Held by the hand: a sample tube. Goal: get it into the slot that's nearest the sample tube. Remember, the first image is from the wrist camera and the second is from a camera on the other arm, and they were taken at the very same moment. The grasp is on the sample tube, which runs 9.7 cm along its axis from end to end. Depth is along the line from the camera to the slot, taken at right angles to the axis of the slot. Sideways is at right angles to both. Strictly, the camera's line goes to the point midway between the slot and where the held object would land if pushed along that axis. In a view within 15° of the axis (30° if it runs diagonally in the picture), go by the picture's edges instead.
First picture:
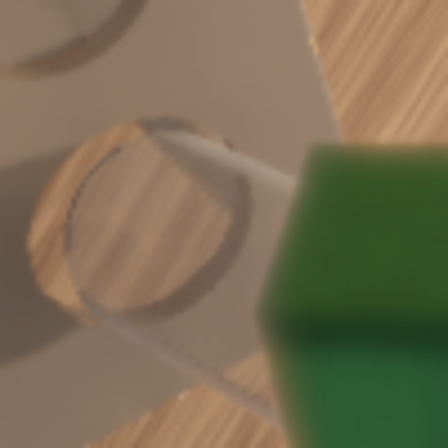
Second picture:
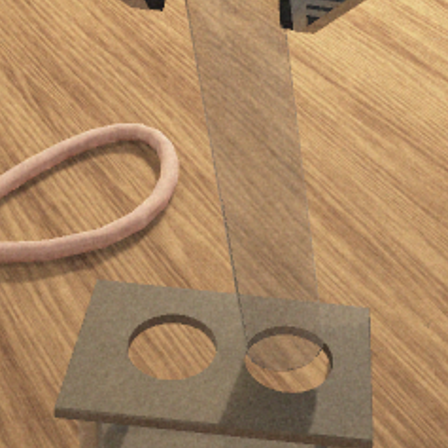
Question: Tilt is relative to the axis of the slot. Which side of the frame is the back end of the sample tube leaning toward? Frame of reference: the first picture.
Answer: Right

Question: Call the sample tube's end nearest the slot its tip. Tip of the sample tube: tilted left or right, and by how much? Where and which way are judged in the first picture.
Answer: Left by 10°

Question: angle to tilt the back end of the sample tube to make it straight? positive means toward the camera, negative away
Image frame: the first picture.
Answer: -10°

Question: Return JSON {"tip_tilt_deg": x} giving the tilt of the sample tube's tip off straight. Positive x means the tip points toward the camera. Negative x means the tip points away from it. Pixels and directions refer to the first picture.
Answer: {"tip_tilt_deg": -10}

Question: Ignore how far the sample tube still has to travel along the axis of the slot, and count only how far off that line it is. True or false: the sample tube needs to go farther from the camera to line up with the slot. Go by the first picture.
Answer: True
